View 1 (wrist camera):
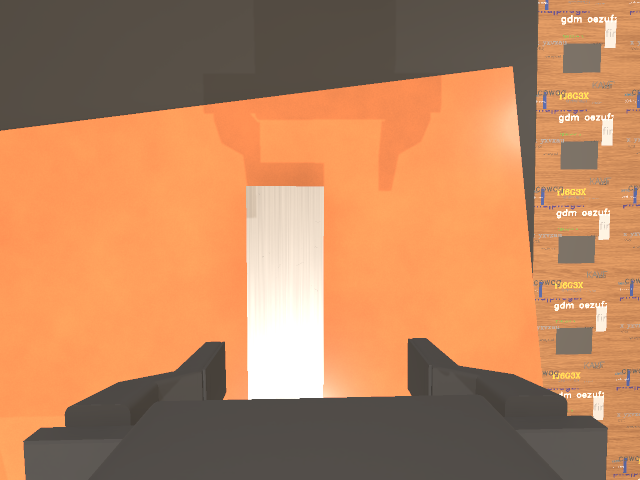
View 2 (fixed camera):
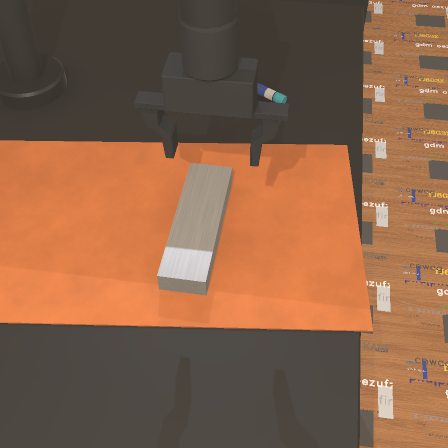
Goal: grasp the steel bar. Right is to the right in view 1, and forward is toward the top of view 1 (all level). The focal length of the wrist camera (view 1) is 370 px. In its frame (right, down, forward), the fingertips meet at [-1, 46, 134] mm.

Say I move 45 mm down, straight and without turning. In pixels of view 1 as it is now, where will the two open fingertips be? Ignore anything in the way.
[247, 329] and [383, 327]

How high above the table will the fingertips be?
57 mm

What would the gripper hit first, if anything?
Nothing
